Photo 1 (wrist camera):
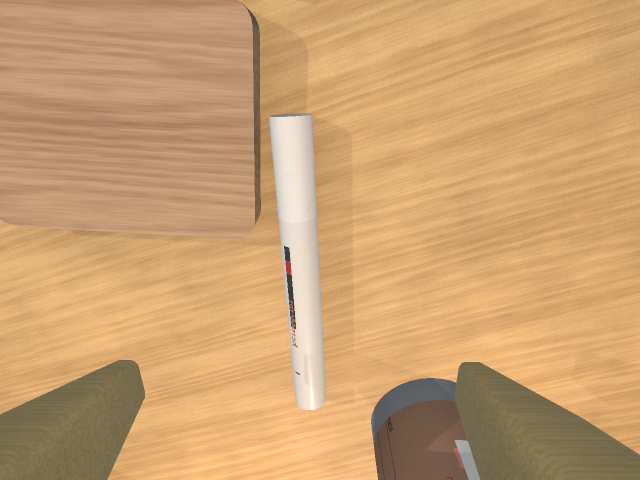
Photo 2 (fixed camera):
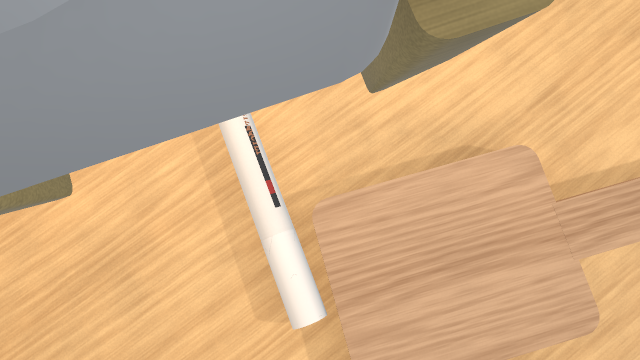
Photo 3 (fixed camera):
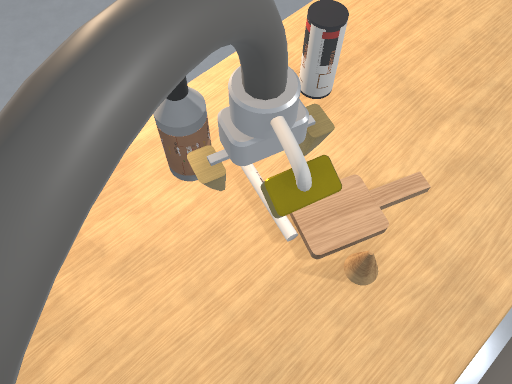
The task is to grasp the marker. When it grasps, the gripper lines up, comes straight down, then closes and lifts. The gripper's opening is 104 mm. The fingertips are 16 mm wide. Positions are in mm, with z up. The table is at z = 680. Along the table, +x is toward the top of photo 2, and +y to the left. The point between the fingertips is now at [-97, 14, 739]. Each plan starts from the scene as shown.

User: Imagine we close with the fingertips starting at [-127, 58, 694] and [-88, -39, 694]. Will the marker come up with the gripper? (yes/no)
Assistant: no

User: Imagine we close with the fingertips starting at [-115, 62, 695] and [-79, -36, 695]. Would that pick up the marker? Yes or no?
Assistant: No

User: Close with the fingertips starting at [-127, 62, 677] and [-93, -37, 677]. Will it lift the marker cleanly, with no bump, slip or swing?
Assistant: No

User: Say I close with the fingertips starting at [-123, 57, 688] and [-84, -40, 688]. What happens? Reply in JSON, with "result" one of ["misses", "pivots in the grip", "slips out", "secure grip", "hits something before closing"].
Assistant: {"result": "secure grip"}

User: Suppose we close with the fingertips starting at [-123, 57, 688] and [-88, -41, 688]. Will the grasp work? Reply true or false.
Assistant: true

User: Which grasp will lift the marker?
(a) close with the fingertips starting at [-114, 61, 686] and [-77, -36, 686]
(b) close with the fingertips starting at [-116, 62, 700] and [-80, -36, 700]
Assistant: (a)

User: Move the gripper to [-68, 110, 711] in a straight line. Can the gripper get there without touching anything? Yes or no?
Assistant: No

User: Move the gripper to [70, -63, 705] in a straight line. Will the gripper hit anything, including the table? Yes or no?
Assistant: Yes
